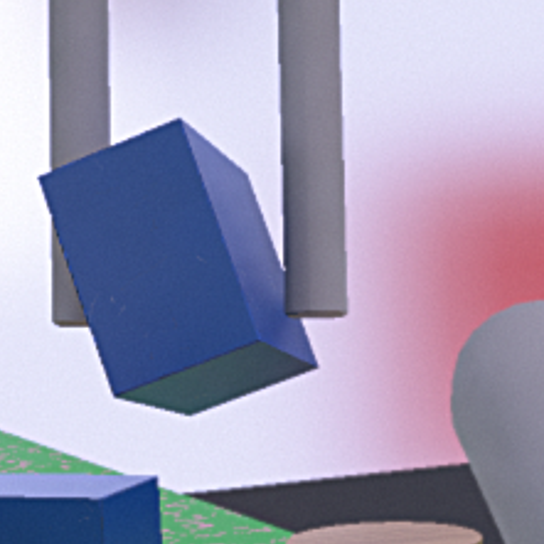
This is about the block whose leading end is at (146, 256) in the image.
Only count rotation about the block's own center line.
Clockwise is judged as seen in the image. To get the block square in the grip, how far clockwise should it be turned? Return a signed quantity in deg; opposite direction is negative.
18.9

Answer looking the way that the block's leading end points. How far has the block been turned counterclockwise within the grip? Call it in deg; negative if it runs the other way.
-18.9

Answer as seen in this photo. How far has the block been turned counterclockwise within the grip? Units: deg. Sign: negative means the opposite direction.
18.9

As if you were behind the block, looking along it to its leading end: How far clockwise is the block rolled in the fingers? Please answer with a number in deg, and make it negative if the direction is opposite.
18.9
